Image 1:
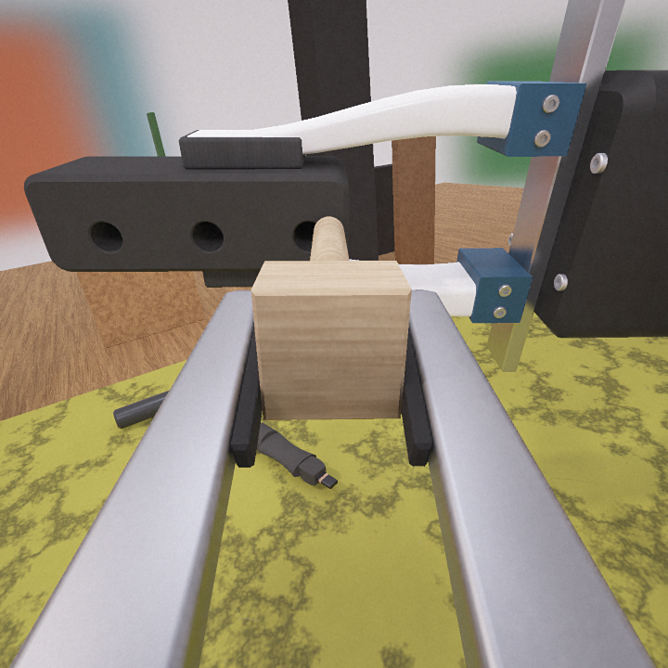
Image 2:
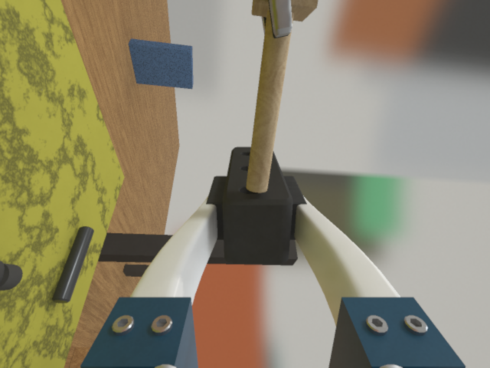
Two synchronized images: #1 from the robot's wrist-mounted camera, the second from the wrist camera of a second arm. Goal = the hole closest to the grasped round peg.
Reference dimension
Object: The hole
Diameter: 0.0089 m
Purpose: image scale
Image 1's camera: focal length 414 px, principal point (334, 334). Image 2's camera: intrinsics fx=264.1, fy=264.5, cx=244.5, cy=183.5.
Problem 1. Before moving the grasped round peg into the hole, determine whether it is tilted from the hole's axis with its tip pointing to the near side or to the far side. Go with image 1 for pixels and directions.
Far side
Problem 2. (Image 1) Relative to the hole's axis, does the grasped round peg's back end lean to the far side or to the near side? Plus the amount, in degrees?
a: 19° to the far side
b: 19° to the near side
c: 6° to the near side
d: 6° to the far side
c
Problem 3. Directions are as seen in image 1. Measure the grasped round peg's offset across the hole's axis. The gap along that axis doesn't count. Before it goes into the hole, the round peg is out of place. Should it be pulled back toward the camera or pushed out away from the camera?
Pushed out
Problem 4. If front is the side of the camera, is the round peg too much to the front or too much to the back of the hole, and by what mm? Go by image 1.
Too much to the front, 3.0 mm.
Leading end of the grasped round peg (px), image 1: (328, 232)
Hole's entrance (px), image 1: (308, 237)
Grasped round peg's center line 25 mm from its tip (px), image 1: (329, 256)
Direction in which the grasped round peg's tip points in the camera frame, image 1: [-0.02, -0.44, 0.90]
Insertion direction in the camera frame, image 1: [-0.01, -0.53, 0.85]
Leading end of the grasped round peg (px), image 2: (256, 188)
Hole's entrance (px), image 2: (250, 189)
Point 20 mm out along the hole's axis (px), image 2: (250, 142)
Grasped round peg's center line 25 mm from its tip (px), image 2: (265, 124)
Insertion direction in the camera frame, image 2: [0.00, 0.93, 0.37]
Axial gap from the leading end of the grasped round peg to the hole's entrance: 3.0 mm
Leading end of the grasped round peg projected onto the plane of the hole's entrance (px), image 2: (256, 195)
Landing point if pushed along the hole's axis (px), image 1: (328, 228)
